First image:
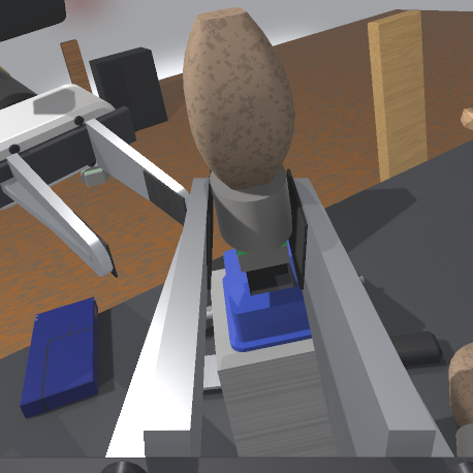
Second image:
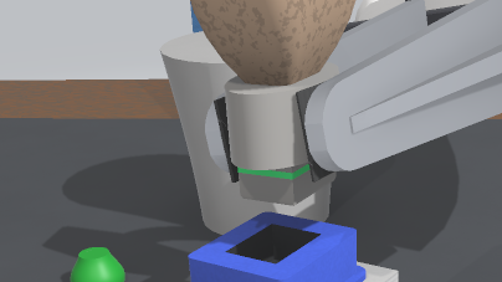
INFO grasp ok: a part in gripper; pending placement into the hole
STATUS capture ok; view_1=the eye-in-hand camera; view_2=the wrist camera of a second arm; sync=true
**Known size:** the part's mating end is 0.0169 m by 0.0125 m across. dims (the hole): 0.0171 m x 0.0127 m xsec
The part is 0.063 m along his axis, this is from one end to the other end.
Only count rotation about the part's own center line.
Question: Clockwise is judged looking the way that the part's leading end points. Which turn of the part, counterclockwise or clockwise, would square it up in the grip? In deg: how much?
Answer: clockwise, 7°
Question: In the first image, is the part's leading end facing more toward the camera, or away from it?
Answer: away
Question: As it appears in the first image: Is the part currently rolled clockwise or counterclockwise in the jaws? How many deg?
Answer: counterclockwise, 7°
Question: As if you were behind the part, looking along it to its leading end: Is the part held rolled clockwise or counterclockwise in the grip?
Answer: counterclockwise
